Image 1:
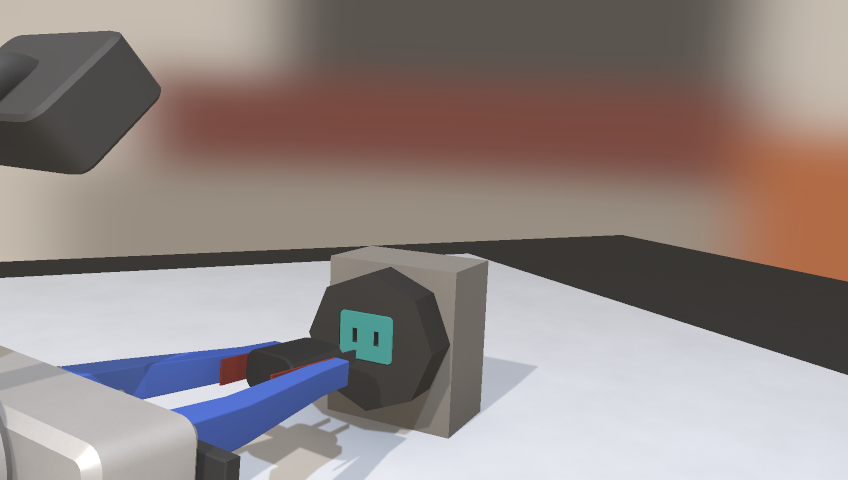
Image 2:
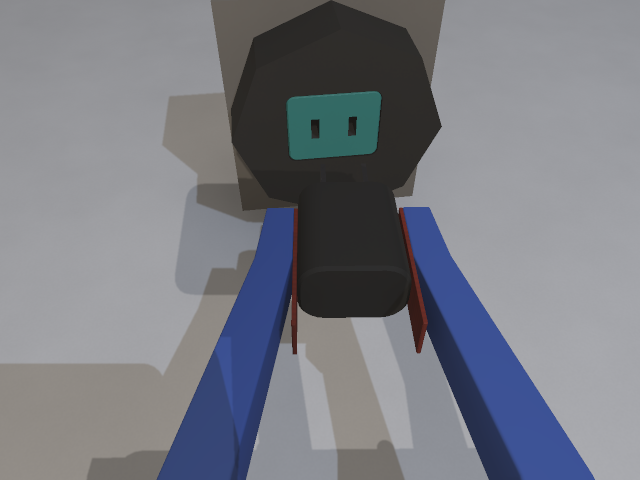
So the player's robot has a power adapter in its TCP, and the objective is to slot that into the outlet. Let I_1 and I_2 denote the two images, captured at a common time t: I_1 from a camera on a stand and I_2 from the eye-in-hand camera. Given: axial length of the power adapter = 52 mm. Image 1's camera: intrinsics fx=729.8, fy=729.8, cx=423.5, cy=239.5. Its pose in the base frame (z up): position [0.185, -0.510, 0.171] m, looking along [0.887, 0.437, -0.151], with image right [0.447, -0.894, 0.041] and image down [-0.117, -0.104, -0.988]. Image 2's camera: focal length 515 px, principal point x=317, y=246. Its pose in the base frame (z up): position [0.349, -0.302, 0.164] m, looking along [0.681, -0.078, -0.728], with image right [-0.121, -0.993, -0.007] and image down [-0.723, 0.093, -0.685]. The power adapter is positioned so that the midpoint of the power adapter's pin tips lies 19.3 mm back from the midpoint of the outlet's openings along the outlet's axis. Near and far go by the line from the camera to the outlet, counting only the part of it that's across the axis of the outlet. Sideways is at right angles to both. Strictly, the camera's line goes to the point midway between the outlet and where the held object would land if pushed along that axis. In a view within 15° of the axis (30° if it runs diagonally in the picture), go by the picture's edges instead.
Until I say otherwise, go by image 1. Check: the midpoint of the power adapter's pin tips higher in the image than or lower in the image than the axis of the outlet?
Lower
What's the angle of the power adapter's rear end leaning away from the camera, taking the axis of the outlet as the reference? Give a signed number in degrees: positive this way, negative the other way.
3.3
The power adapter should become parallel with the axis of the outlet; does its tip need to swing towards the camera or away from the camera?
Away
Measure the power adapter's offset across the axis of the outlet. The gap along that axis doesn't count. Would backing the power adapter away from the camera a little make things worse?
Yes
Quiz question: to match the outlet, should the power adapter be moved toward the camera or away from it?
Toward it
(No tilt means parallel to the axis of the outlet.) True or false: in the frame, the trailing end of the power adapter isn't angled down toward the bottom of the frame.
True
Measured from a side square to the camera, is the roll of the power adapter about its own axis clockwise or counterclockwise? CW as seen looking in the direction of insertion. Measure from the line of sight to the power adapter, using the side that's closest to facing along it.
Clockwise
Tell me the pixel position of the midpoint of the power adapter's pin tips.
x=344, y=353
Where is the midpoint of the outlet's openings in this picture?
x=365, y=337
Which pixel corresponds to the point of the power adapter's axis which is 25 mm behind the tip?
x=310, y=362
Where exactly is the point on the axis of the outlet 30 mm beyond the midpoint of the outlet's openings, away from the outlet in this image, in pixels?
x=332, y=351
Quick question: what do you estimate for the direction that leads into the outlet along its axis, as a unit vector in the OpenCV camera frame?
[0.45, -0.12, 0.89]
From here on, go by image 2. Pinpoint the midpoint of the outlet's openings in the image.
x=333, y=127
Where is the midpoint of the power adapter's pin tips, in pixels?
x=342, y=171
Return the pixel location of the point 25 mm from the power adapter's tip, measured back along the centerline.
x=347, y=222
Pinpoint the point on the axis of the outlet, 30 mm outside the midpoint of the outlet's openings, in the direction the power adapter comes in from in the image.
x=348, y=184
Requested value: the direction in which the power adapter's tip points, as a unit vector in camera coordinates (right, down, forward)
[-0.02, -0.68, 0.73]
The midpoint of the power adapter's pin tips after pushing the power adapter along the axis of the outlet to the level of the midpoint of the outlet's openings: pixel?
x=333, y=136
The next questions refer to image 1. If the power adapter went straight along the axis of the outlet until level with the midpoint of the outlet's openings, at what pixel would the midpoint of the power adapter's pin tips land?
x=365, y=343
